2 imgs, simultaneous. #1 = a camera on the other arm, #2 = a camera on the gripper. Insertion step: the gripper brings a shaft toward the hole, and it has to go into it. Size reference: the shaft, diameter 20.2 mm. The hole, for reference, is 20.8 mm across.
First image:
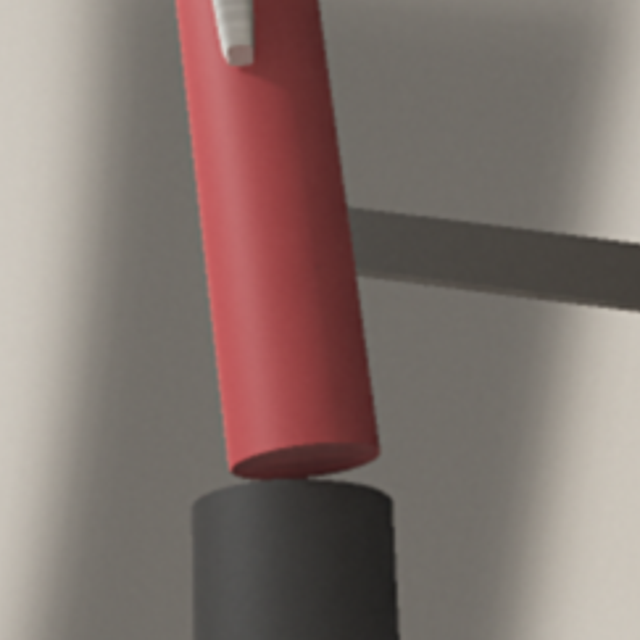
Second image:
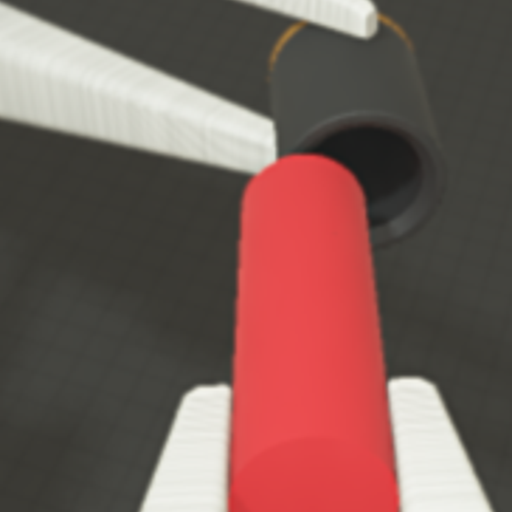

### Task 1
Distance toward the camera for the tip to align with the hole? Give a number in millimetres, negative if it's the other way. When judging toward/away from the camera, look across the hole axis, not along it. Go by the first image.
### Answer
-10.2

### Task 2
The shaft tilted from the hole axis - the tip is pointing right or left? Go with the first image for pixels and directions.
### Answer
Right

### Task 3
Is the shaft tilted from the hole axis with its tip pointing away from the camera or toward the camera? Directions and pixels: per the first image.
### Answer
Away
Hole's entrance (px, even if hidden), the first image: (292, 504)
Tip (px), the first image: (305, 462)
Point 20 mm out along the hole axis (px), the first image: (288, 369)
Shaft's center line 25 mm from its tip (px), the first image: (283, 285)
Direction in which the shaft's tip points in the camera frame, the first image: [0.12, 0.98, -0.18]
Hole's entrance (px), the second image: (363, 185)
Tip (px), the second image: (303, 209)
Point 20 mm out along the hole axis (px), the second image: (376, 257)
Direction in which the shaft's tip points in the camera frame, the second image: [-0.05, -0.49, 0.87]
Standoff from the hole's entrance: 3.1 mm
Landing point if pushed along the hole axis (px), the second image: (302, 198)
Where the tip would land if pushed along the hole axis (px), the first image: (306, 485)

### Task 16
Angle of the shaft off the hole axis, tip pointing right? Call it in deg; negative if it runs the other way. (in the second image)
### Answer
2

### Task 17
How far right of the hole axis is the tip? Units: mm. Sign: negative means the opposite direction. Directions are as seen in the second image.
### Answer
-10.3

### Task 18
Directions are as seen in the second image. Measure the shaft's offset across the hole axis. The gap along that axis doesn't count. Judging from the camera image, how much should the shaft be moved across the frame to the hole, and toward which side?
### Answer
10.3 mm toward the right
